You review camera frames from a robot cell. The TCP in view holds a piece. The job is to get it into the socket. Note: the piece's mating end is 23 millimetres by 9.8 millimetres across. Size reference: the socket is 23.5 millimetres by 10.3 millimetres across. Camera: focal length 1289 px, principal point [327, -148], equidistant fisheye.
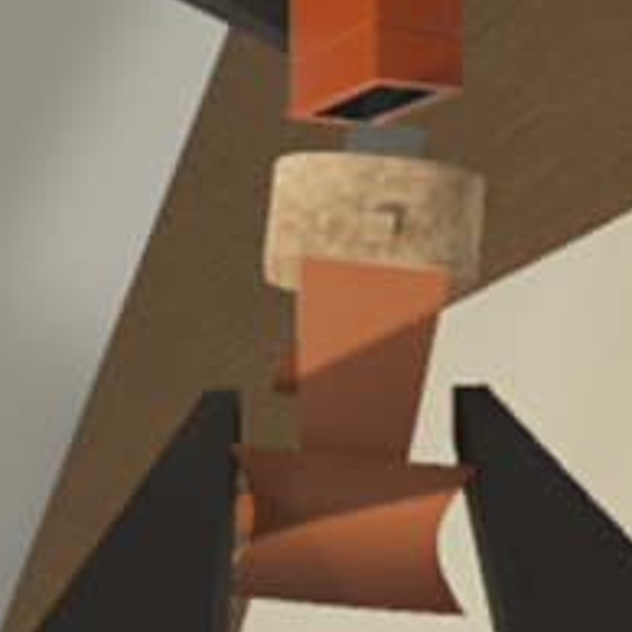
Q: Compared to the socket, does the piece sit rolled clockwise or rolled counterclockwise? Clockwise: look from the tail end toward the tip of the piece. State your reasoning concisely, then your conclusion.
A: Across its tip, its midline runs from [347, 139] to [412, 145]
Matched to the socket, that would run from [351, 136] to [408, 148]
So it's rolled about 25° counterclockwise
Final answer: counterclockwise

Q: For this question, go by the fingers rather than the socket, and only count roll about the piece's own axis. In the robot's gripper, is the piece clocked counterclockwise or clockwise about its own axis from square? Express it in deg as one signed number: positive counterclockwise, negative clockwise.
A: -1

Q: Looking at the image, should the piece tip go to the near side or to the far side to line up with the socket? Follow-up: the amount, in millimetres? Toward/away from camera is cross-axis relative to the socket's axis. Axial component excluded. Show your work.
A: Tip at [380, 142], socket at [372, 104]
Gap along the axis ≈ 8.1 mm
Pushed straight in, it lands at [379, 87]
Its miss has a component of 16.3 px to the near side
Scale that way ≈ 1.57 px/mm
Offset = 16.3 / 1.57 = 10.4 mm
Final answer: 10.4 mm to the far side

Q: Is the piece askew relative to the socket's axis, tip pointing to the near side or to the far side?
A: far side

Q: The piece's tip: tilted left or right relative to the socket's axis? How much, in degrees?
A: 6° right

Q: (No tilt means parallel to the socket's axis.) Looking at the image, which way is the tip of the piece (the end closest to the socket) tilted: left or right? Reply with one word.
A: right
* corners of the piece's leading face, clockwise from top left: [351, 120], [419, 127], [406, 162], [344, 156]
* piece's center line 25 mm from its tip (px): [363, 315]
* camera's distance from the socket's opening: 19.7 cm
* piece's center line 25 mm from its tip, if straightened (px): [381, 317]
